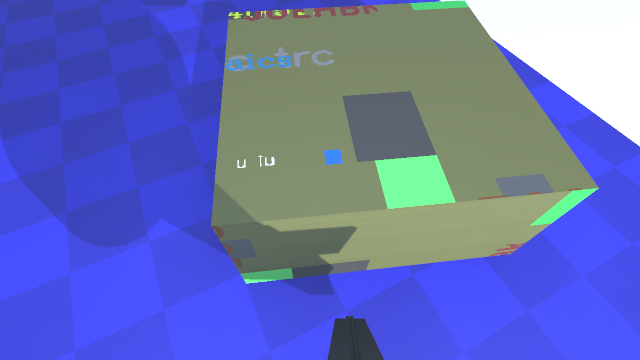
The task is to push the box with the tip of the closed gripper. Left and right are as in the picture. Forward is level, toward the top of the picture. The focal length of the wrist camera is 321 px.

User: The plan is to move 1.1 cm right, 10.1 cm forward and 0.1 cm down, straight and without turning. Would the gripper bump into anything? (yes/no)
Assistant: yes

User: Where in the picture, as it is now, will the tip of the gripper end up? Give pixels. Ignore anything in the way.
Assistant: [360, 109]
